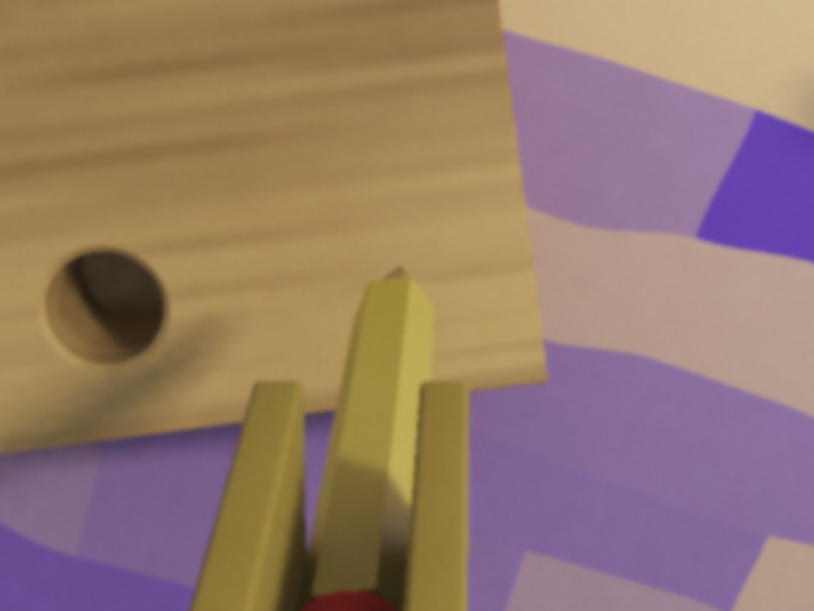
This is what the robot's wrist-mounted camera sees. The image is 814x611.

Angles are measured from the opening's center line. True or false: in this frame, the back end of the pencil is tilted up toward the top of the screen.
False
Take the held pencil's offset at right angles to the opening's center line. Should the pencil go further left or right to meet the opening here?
left
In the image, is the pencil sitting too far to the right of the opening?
Yes
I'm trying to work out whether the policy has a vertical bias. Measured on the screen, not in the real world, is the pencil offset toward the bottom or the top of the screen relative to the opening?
Top
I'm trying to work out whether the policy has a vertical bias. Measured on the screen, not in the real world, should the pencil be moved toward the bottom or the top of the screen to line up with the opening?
Bottom
